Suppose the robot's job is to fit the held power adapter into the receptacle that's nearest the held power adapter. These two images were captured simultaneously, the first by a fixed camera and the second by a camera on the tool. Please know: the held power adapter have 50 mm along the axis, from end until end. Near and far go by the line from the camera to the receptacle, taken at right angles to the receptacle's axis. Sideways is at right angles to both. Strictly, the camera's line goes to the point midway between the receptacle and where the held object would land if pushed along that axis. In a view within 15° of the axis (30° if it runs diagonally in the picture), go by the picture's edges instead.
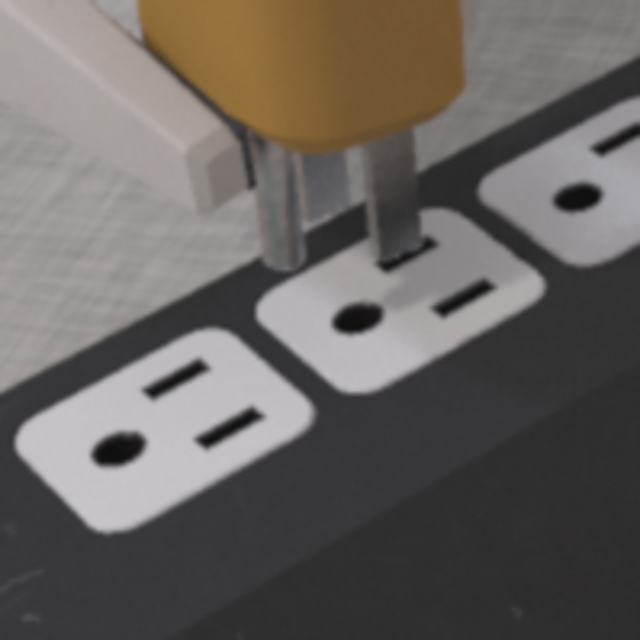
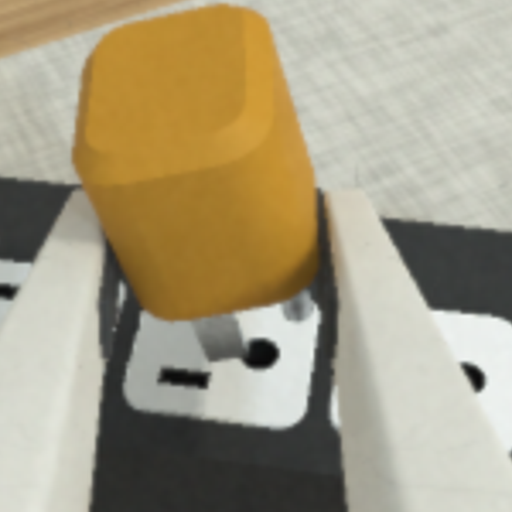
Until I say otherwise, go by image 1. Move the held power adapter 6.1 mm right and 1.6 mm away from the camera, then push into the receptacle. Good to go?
Not yet. Tilt the held power adapter's tail end 13 degrees left and 6 degrees towards the camera, pivoting on its tip. Turn it 9 degrees clockwise, as seen from its tail end. Then make that move, and push it straight in.
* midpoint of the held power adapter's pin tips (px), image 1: (326, 246)
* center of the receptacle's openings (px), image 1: (399, 295)
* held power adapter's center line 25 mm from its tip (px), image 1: (302, 29)
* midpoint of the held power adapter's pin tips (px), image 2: (261, 318)
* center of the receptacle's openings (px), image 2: (222, 349)
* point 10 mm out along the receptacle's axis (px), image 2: (221, 310)
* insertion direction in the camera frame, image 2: [0.02, 0.68, 0.73]
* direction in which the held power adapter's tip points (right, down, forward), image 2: [0.26, 0.68, 0.69]
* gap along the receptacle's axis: 9.9 mm
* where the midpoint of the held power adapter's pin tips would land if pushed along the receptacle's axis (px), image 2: (261, 357)
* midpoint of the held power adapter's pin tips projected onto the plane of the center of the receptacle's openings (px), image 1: (352, 317)

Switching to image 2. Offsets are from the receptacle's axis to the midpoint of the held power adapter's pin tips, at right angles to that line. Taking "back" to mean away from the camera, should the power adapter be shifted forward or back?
back

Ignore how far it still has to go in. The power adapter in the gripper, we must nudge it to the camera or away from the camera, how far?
Away from the camera, 1.7 mm.
